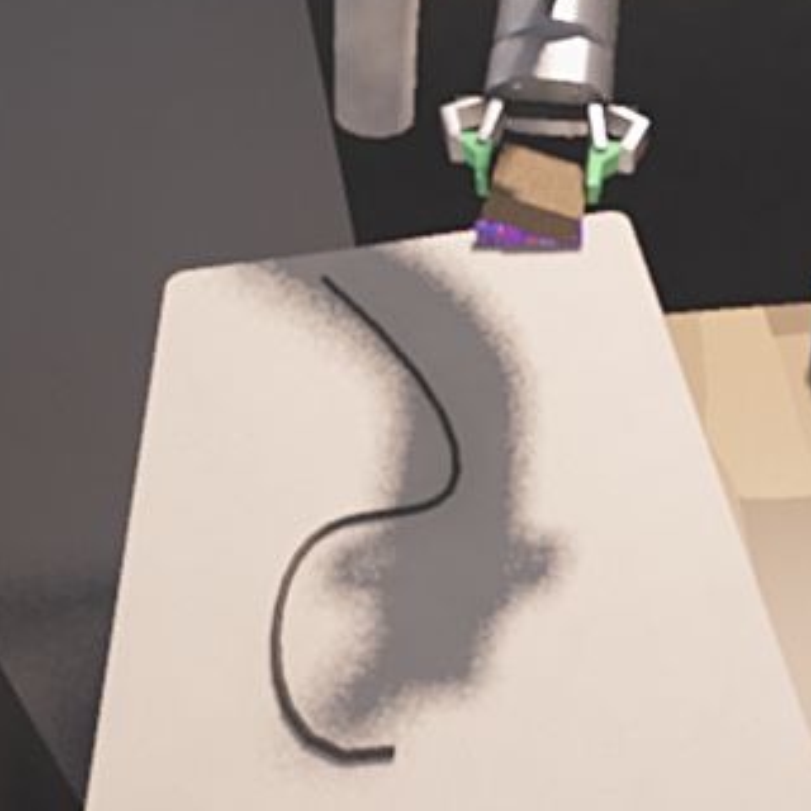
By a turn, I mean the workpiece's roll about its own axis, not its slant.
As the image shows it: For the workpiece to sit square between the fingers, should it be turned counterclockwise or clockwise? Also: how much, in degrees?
counterclockwise, 15 degrees

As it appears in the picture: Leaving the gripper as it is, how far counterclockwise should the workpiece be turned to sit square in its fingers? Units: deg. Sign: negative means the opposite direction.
15

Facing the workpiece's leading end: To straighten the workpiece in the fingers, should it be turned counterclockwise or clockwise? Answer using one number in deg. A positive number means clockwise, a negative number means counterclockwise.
-15

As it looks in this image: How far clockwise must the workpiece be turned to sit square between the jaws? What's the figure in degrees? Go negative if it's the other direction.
-15
